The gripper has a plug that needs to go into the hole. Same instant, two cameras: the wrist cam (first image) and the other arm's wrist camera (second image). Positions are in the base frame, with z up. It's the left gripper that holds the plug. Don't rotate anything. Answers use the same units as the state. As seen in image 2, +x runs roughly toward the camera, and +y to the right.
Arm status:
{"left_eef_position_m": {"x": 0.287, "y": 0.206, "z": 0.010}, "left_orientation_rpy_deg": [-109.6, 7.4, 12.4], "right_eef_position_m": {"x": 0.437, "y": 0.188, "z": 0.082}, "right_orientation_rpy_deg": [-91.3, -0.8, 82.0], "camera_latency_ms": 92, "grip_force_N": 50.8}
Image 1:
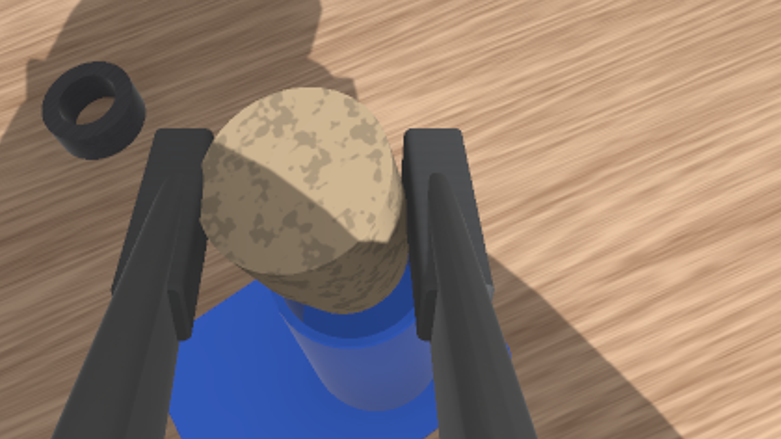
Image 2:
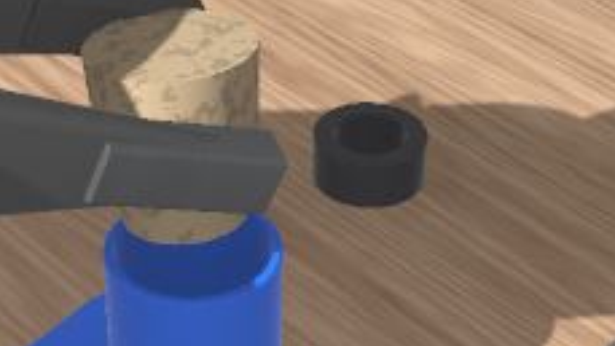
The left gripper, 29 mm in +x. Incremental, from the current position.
{"x": 0.029, "y": 0.000, "z": 0.000}
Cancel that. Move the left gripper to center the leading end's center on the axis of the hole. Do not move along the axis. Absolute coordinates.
{"x": 0.287, "y": 0.207, "z": 0.010}
